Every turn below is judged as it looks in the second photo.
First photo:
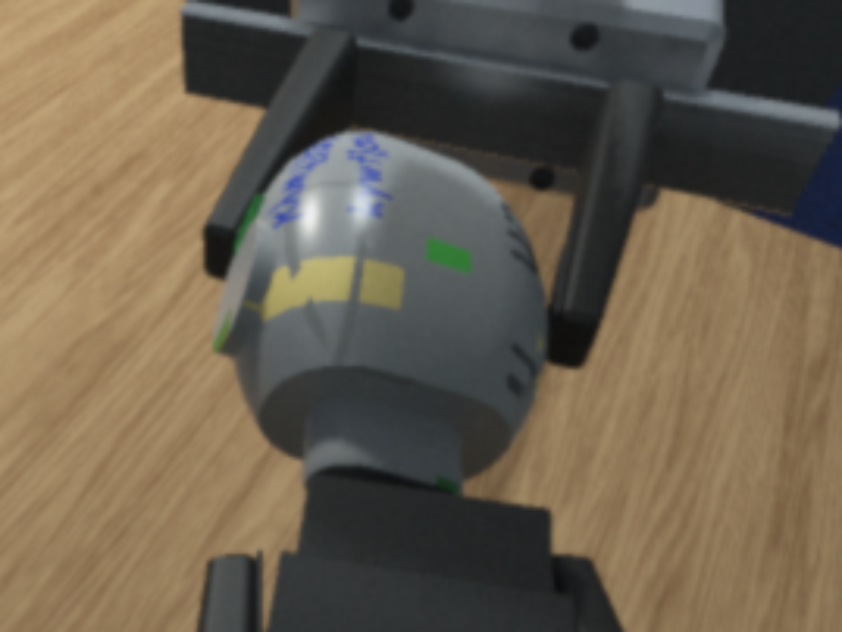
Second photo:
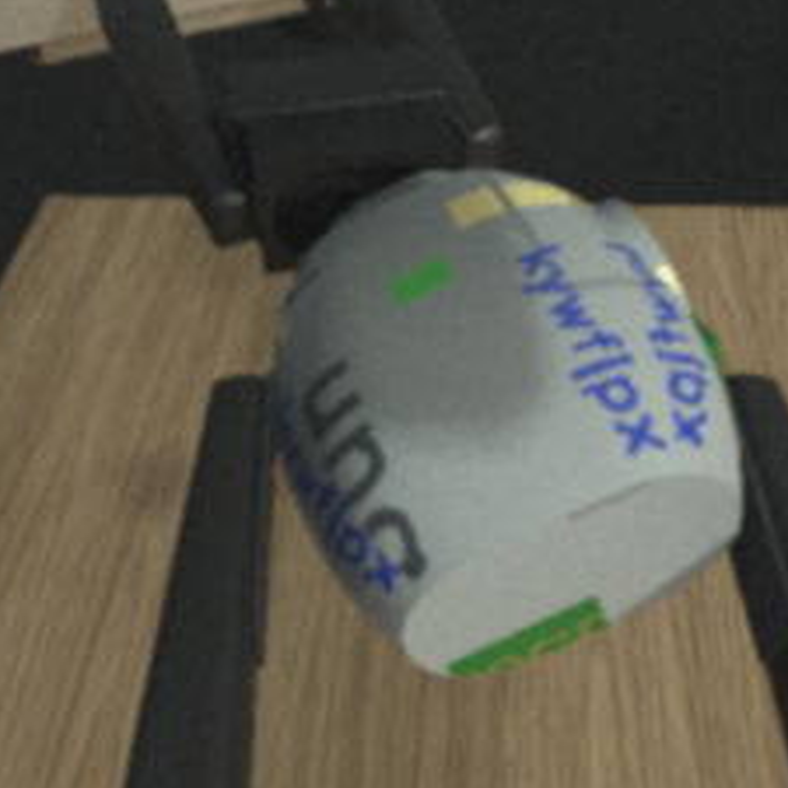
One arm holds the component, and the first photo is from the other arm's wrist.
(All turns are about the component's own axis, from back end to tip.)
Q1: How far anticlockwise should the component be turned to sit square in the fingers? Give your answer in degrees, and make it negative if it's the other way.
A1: -22
